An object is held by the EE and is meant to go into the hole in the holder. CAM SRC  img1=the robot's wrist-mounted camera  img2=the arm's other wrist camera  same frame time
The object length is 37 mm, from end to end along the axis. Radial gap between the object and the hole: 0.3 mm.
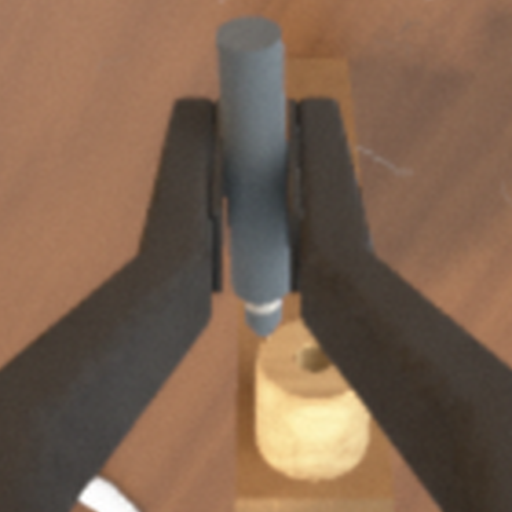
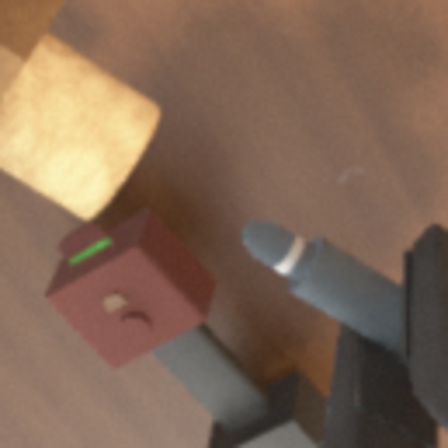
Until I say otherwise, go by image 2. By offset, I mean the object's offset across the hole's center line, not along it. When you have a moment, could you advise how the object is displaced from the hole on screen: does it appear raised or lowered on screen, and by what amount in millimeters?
Raised, 1 mm

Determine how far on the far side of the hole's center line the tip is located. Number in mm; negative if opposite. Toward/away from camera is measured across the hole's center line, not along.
-9
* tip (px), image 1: (263, 330)
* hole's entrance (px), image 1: (314, 357)
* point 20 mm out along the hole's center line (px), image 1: (319, 226)
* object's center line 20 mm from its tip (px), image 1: (256, 183)
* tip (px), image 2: (246, 228)
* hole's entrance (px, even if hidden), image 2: (124, 164)
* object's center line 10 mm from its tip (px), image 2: (331, 279)
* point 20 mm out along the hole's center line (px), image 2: (286, 267)
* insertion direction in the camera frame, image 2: [-0.78, -0.53, -0.35]
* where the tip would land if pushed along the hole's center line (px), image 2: (142, 161)
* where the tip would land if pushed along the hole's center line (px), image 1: (263, 406)

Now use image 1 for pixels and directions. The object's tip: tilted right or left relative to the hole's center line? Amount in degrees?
right, 2°
